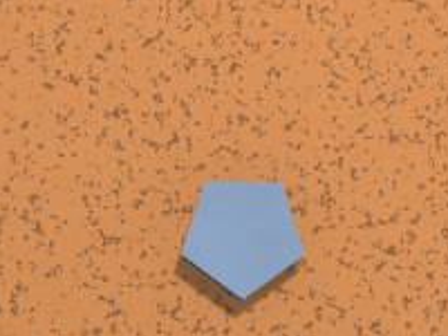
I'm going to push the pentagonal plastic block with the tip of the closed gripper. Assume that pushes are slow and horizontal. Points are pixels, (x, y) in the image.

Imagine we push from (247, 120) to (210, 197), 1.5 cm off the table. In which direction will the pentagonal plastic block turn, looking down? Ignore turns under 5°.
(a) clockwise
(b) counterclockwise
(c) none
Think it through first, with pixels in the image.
In the image, it goes mostly down.
The center of mass is at (242, 236).
The push's line passes left of the center of mass.
Pushing down, left of the center of mass, turns it counterclockwise.
Answer: b
